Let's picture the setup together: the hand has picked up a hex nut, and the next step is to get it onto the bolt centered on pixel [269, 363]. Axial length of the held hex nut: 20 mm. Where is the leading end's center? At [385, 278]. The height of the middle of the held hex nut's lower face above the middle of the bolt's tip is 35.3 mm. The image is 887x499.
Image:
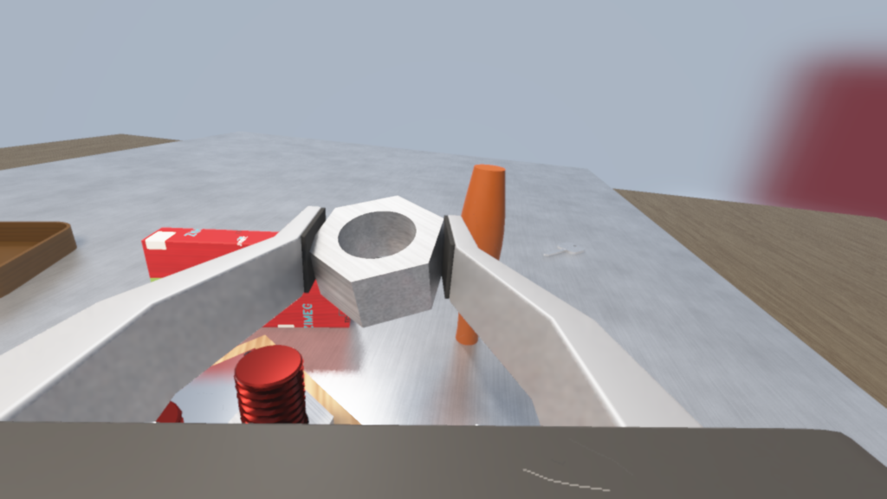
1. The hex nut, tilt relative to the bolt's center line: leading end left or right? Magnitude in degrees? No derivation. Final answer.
Right, 11 degrees
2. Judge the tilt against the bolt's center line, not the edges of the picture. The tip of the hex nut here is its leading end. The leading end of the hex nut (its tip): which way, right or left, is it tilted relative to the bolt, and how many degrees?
Right, 11°
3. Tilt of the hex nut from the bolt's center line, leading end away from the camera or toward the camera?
Away
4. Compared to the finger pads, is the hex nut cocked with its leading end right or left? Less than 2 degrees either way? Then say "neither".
Right
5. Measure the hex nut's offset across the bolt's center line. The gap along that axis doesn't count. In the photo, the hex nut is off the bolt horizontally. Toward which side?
The right side
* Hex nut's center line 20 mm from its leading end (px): [377, 234]
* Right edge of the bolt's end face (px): [300, 359]
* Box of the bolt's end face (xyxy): [235, 344, 300, 384]
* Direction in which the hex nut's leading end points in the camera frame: [0.03, 0.76, 0.64]
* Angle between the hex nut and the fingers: 73 degrees
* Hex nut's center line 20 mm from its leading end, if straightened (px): [387, 225]
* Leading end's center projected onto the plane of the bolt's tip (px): [382, 359]
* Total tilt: 18 degrees
